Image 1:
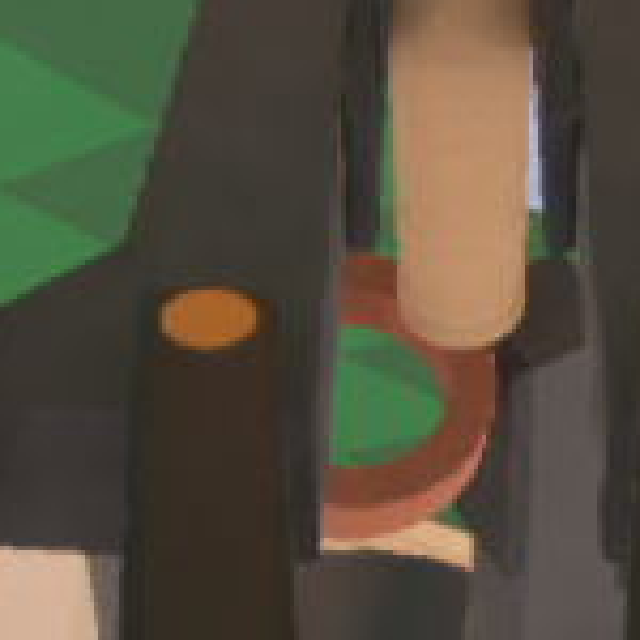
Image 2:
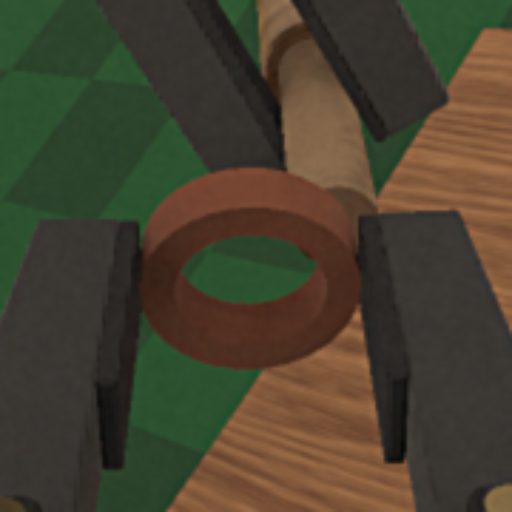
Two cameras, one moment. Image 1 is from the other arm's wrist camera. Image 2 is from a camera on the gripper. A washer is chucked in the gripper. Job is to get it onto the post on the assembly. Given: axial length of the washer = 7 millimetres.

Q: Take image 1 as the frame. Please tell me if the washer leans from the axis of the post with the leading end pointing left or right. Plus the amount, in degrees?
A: 5 degrees right

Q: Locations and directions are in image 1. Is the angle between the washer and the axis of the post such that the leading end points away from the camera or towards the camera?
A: Towards

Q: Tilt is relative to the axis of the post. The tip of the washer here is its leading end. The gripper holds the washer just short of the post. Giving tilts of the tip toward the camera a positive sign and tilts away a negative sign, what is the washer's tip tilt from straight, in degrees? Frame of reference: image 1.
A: +12°

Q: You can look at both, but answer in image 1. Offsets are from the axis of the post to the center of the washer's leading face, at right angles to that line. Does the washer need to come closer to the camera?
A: No.
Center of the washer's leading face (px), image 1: [349, 375]
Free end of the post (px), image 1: [460, 300]
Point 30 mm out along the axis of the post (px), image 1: [460, 505]
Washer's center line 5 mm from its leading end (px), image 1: [346, 401]
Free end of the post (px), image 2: [336, 226]
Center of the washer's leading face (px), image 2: [248, 250]
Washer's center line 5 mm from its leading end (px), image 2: [250, 281]
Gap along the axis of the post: 4 mm
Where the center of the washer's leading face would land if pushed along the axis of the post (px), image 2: [248, 232]
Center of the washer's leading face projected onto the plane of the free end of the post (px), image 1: [348, 343]
